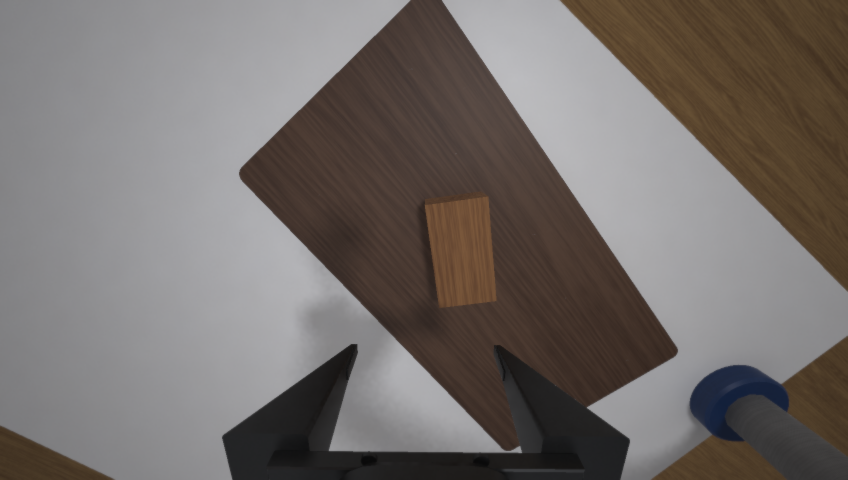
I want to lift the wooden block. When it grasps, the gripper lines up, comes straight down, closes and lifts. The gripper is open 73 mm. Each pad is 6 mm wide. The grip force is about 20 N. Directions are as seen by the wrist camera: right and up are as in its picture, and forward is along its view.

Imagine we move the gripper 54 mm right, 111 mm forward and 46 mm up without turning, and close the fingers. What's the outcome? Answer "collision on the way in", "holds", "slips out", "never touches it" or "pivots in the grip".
collision on the way in

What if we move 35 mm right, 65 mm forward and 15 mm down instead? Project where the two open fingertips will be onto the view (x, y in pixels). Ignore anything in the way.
(422, 336) and (519, 336)

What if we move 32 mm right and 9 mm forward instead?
(418, 342) and (547, 343)

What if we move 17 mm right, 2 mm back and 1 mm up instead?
(388, 348) and (526, 349)

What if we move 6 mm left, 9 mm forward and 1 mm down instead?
(350, 343) and (478, 344)
